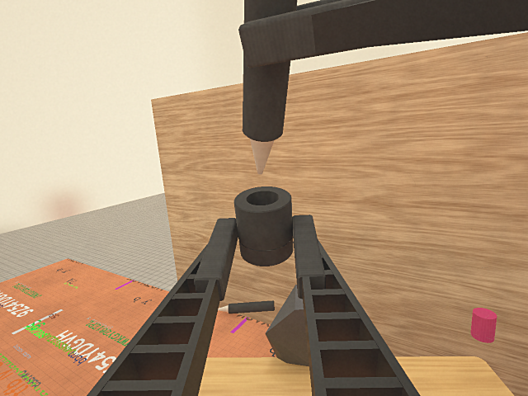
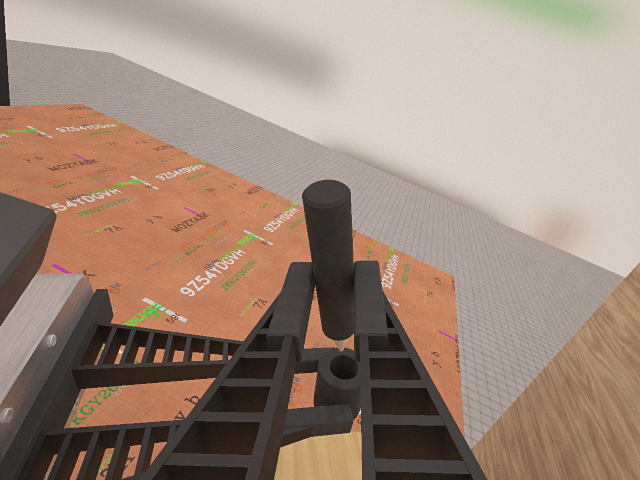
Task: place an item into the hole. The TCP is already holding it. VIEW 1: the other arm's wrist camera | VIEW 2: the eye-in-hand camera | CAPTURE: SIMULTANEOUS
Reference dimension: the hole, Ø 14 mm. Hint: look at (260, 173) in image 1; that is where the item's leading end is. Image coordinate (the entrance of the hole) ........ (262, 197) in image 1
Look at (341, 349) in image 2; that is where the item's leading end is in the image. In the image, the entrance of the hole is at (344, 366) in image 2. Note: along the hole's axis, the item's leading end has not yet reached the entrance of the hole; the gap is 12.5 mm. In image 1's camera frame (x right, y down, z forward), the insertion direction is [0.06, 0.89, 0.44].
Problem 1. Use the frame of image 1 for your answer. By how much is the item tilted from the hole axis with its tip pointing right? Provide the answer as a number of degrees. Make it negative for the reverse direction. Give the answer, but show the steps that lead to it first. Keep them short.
Tip at (260, 173)
50 mm back along its center line: (268, 30)
If it were straight, that would be at (248, 28)
The difference has a component of 19.4 px right
At about 3.26 px/mm, that's 19.4 / 3.26 = 6.0 mm
Its back end leans asin(6.0 / 50) = 7° that way, so its tip points left
Answer: -7
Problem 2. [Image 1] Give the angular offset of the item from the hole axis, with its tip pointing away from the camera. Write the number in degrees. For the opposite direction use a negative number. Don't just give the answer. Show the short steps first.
If it were straight, the item would be seen about 69° from end-on
It's seen about 56° from end-on
Its back end leans 69 - 56 = 13° toward the camera, so its tip points away from the camera
Answer: +13
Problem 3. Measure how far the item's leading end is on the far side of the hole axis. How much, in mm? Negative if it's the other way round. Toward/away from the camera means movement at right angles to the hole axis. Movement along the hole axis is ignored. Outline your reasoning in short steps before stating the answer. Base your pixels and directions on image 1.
Image 1: tip at (260, 173), hole at (262, 197)
Image 2: tip at (341, 349), hole at (344, 366)
Let g be the gap along the axis, d the offset away from image 1's camera, and s the offset to the right in image 1
s ≈ -0.3 mm
In image 1 it looks 9.8 mm out along the axis: 0.9 g + 0.44 d = 9.8
In image 2 it looks -2.8 mm across the axis (right is positive): 0.89 d + 0.45 s = -2.8
Solving: g = 12.4 mm, d = -3.0 mm
Answer: -3.0
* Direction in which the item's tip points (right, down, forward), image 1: [-0.07, 0.78, 0.63]
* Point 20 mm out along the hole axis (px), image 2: (350, 337)
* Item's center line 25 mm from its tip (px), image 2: (338, 315)
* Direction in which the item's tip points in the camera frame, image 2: [0.08, 0.75, 0.66]
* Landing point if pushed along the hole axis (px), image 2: (337, 367)
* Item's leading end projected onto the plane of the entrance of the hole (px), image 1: (262, 201)
